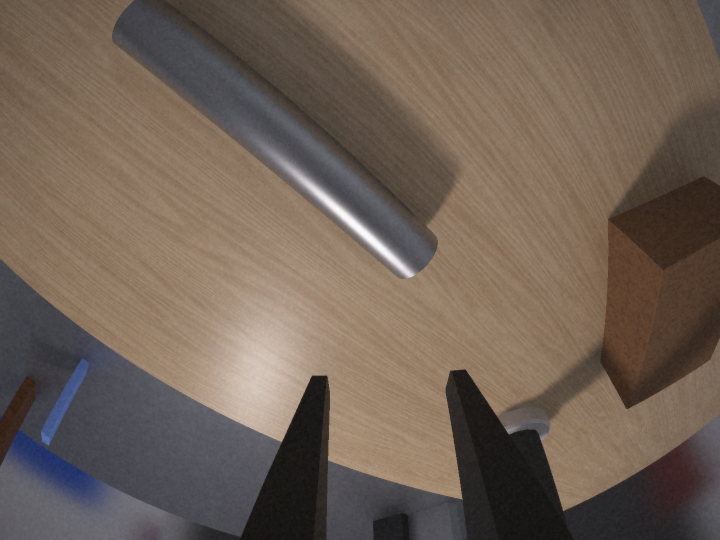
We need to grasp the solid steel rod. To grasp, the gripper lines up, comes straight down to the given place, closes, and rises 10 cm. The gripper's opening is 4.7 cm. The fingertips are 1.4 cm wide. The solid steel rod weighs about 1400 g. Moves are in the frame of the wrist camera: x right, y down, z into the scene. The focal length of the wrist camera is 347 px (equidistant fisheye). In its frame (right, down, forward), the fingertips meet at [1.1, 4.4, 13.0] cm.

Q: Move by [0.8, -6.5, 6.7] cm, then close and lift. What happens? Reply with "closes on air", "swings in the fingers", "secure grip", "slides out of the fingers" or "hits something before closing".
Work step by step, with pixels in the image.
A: Open fingertips: [352, 233] and [433, 232]
Their height above the table: 1.5 cm
Way in: a finger hits the solid steel rod at [351, 236].
Answer: hits something before closing

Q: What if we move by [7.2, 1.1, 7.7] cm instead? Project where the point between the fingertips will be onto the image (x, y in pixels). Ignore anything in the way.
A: [490, 355]

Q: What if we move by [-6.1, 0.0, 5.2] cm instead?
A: [268, 350]

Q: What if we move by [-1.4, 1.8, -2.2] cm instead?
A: [352, 449]
